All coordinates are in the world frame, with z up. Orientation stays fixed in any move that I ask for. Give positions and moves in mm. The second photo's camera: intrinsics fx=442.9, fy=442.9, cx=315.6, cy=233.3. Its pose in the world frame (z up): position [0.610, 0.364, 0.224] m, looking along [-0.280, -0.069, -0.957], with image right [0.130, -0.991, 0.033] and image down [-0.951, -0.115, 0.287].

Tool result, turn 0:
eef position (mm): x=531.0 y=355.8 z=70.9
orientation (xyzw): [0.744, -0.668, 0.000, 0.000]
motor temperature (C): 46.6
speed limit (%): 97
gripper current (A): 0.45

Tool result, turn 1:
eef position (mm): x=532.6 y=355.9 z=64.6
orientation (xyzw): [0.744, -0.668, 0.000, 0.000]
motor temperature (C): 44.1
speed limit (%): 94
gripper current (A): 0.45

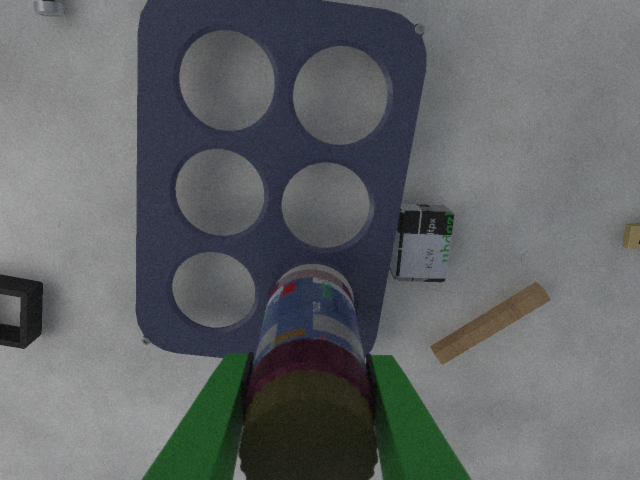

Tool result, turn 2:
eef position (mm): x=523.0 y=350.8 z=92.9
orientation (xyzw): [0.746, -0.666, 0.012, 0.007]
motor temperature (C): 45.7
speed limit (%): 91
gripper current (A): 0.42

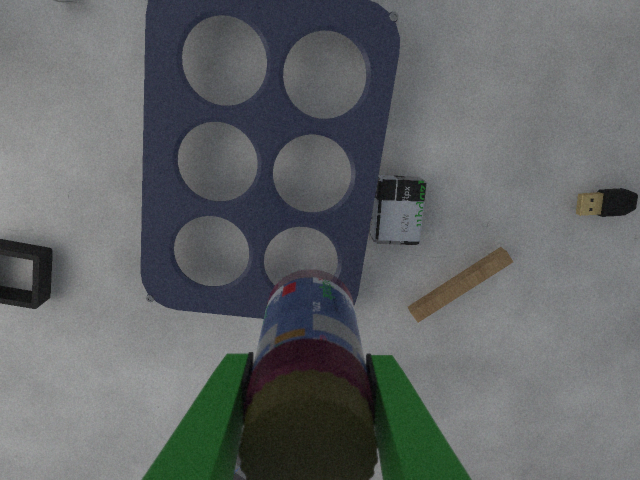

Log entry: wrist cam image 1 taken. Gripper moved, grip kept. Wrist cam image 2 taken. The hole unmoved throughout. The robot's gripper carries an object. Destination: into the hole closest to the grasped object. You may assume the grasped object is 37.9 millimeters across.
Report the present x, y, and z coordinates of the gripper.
x=523.0 y=350.8 z=92.9

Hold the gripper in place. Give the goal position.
x=523.0 y=350.8 z=92.9

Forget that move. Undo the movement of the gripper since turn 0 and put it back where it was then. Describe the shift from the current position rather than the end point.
x=8.0 y=5.0 z=-22.0
